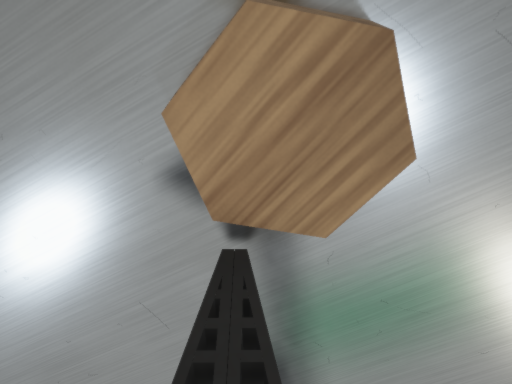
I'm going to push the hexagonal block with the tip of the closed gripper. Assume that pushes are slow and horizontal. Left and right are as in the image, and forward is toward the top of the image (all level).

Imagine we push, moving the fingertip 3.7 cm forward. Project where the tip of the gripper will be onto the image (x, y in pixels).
[233, 165]

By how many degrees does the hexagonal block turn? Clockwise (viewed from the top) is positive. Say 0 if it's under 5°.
16

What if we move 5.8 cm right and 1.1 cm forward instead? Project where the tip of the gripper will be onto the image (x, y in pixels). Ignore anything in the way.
[403, 235]
